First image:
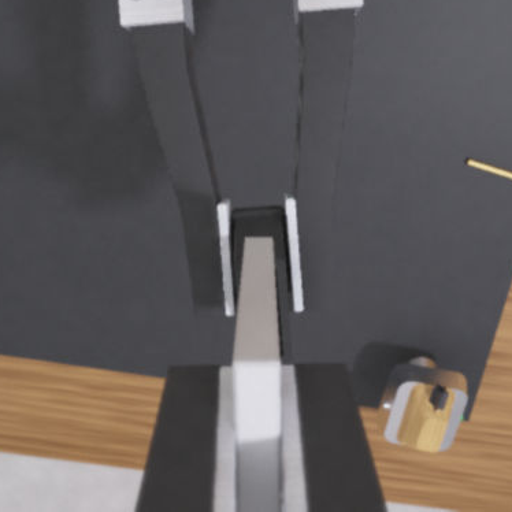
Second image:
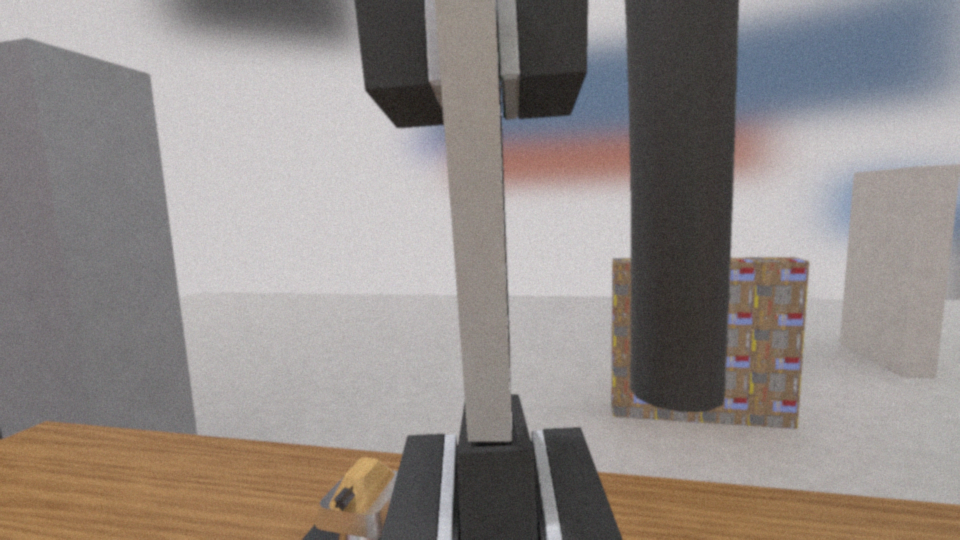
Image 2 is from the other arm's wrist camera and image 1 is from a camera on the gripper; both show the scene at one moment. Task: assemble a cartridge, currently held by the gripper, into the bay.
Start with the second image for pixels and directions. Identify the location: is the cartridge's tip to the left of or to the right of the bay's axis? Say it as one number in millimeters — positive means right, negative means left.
0.2
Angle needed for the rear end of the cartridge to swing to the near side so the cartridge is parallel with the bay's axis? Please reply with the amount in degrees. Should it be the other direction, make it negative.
-18.4
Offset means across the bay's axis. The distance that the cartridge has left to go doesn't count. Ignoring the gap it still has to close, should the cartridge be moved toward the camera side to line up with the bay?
No
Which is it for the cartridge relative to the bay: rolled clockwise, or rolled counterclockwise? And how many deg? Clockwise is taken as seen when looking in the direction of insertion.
3.5° clockwise
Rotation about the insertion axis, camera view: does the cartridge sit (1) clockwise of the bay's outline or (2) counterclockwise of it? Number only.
1
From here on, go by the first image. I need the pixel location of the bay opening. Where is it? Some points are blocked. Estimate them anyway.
(264, 314)
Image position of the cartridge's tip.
(259, 294)
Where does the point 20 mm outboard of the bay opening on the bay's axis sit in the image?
(266, 372)
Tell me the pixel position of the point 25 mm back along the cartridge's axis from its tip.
(259, 339)
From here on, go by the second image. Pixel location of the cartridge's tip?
(492, 389)
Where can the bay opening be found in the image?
(493, 418)
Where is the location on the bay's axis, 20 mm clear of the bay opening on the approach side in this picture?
(488, 323)
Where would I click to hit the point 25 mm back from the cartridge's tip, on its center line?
(485, 255)
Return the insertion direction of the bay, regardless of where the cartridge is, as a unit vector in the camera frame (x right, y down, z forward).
[0.05, 1.00, 0.00]
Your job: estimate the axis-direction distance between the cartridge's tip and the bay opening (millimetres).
10.1
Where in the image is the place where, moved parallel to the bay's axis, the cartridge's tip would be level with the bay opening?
(495, 446)
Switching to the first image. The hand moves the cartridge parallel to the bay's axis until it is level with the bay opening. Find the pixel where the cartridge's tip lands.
(259, 268)
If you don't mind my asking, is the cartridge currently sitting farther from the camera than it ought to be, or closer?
closer
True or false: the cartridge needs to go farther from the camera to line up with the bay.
True
